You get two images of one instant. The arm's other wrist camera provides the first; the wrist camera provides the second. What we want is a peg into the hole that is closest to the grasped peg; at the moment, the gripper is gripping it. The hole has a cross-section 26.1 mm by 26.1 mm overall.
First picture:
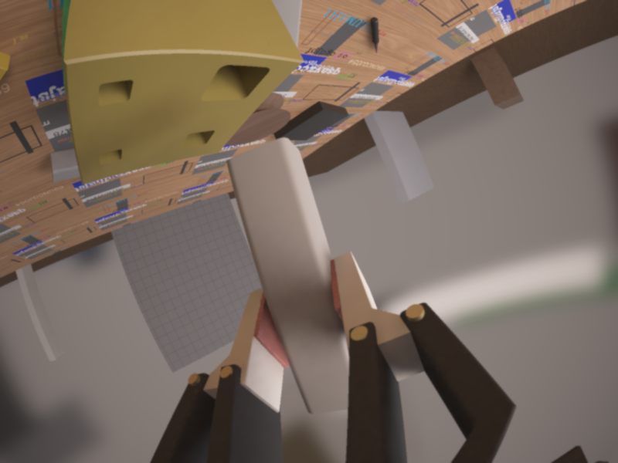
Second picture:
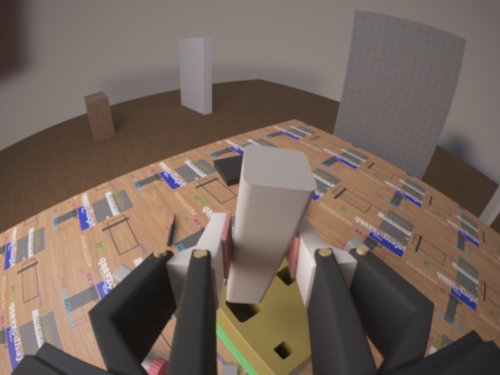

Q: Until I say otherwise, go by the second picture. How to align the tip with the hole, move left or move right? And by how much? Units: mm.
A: Right, 1.2 mm

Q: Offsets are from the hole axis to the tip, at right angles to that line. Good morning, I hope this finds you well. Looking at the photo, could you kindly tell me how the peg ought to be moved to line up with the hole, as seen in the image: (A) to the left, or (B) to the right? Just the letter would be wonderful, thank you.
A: B

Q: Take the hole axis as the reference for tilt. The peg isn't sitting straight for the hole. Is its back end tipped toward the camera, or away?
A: Toward

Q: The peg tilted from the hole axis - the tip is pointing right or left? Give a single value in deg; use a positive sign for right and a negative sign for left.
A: -5

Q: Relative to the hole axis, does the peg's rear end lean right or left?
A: Right
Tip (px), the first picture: [264, 155]
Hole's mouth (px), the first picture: [235, 84]
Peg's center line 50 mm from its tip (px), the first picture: [299, 273]
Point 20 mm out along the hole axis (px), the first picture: [248, 119]
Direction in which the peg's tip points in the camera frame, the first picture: [-0.29, -0.96, 0.00]
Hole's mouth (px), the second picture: [244, 305]
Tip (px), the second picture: [244, 287]
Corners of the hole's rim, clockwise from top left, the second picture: [223, 302], [247, 287], [265, 308], [241, 324]
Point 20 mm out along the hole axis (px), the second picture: [245, 296]
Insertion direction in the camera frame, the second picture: [-0.06, 0.80, 0.60]
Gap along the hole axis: 38.4 mm
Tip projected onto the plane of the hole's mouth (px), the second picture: [243, 306]
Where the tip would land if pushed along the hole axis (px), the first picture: [236, 82]
